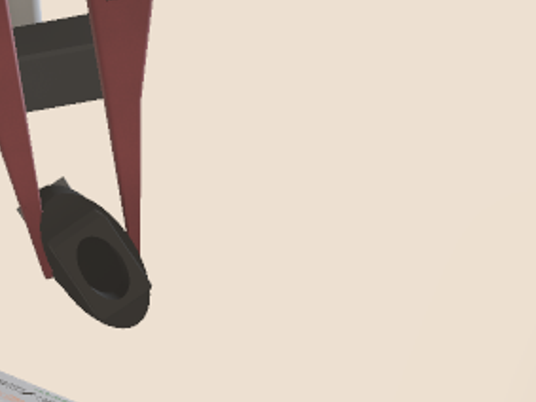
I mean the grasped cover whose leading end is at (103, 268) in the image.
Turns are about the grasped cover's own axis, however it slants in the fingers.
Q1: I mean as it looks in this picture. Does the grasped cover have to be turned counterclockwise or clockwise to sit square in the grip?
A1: Clockwise
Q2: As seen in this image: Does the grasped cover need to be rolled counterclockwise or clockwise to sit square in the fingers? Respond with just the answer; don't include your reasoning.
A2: Clockwise
